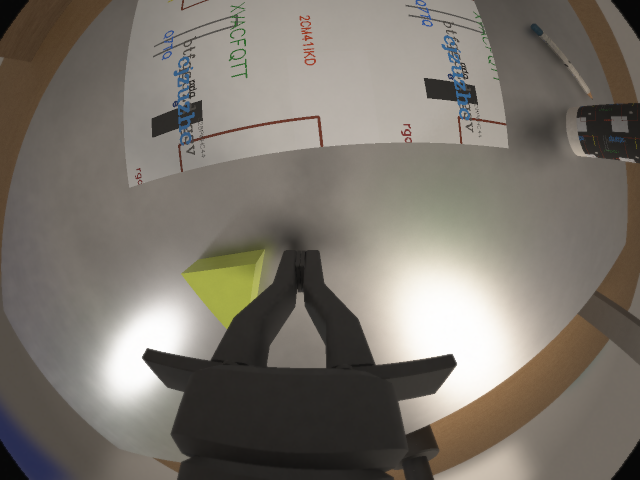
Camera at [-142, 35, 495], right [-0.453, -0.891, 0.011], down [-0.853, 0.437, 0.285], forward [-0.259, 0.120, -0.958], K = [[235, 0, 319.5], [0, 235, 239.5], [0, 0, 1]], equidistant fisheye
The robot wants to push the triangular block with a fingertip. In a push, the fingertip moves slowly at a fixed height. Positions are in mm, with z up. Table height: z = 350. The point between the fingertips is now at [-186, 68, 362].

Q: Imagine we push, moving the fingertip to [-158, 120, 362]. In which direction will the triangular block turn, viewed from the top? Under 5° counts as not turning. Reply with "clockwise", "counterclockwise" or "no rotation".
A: counterclockwise

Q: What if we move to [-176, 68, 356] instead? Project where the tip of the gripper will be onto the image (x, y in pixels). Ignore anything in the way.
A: [294, 246]
